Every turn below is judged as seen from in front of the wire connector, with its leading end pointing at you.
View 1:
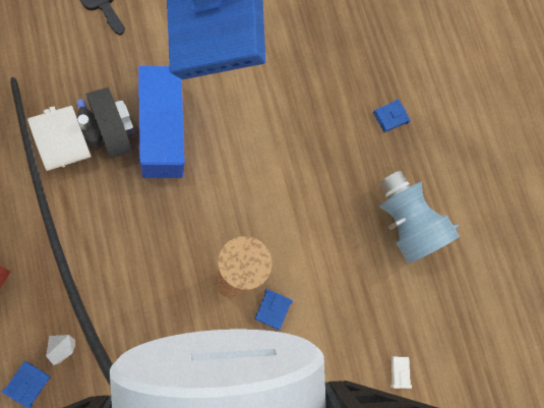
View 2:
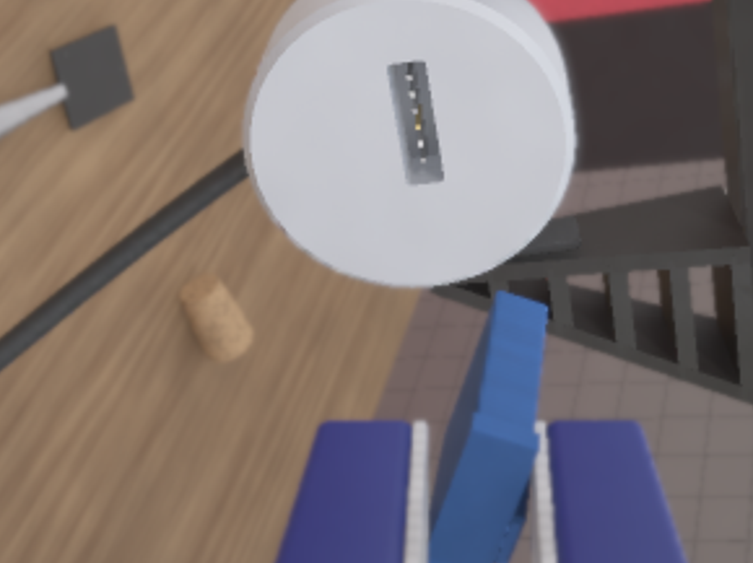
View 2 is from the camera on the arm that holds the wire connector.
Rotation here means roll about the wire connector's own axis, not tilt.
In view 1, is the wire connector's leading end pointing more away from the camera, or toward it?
toward
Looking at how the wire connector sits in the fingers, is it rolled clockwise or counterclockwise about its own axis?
counterclockwise
